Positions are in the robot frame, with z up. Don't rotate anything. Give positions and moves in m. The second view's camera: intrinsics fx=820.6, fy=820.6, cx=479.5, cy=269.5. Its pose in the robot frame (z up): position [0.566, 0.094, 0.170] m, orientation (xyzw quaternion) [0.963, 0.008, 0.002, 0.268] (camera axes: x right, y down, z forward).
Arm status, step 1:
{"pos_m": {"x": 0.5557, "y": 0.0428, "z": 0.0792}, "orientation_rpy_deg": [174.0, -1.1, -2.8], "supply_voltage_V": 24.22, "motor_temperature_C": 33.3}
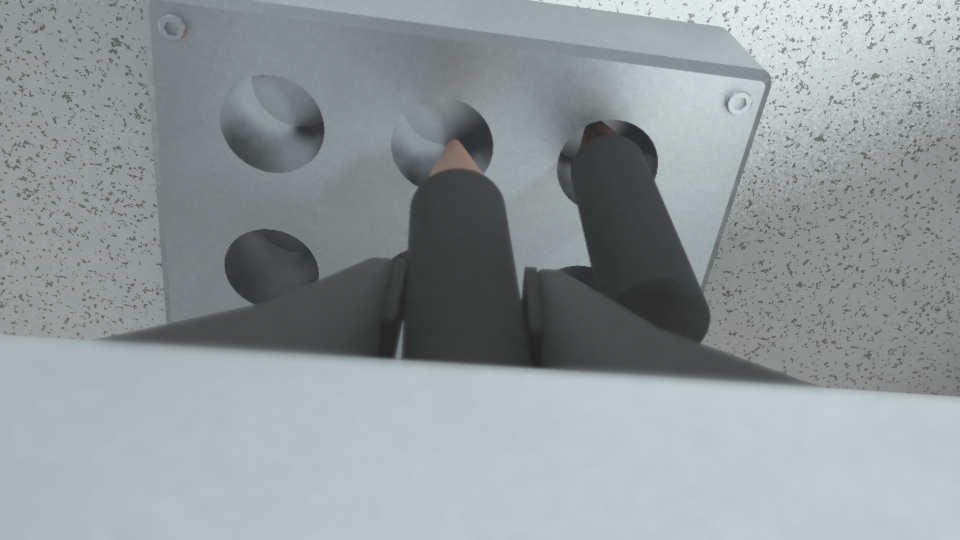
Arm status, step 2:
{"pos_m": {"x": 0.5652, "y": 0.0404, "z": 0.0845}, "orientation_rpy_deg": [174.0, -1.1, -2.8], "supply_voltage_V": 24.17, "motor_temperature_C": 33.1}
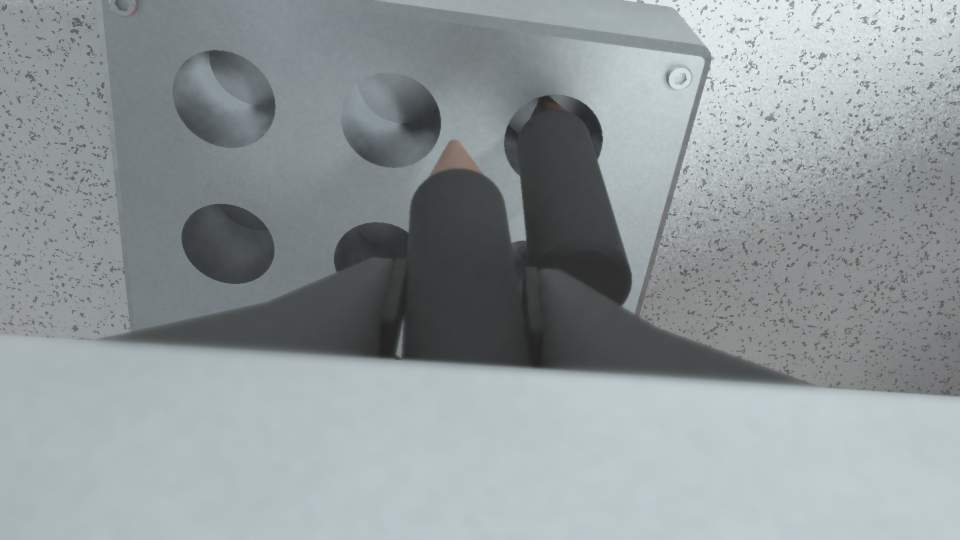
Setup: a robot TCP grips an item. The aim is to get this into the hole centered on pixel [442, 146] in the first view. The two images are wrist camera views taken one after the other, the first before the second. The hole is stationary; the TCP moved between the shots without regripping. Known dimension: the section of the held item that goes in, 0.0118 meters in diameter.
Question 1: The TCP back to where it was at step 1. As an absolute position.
{"x": 0.5557, "y": 0.0428, "z": 0.0792}

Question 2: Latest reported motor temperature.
33.1 C
